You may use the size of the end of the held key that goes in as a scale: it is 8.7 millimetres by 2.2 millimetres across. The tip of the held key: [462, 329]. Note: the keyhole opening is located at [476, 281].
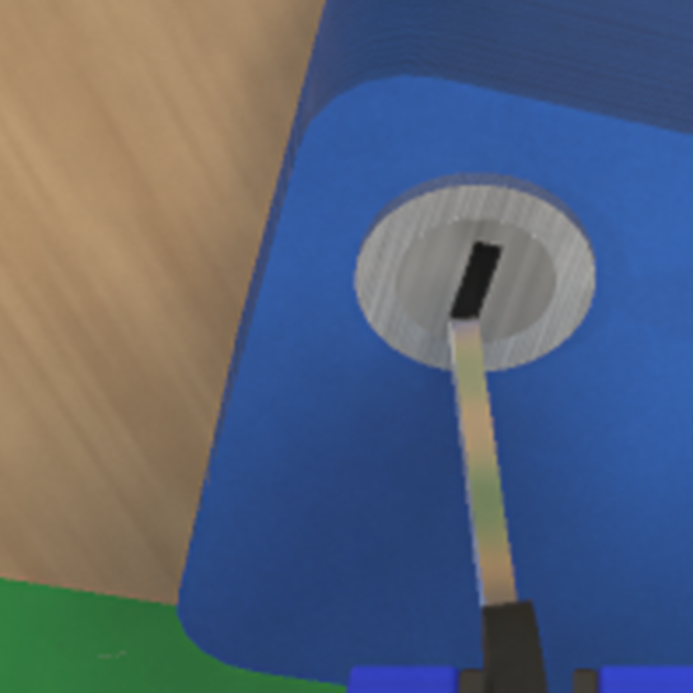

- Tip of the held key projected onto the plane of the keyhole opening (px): [464, 279]
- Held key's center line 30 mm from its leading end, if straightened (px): [453, 642]

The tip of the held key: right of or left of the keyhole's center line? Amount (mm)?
Left, 1.1 mm

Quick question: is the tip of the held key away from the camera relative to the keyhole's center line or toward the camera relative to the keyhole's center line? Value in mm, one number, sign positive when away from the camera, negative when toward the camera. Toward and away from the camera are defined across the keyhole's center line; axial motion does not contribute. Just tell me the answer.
-0.2

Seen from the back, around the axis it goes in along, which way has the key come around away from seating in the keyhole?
Counterclockwise

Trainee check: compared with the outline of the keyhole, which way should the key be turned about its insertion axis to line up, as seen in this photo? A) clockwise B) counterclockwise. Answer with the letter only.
A

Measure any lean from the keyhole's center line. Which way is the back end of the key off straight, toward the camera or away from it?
Away from the camera, by 2°.

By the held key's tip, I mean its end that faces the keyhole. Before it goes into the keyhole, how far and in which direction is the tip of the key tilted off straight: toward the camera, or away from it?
2° toward the camera

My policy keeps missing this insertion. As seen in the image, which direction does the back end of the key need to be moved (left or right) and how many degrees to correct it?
Left, 7 degrees

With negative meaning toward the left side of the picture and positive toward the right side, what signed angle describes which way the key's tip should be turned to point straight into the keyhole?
+7°
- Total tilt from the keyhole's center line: 7°
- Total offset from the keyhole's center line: 1.1 mm
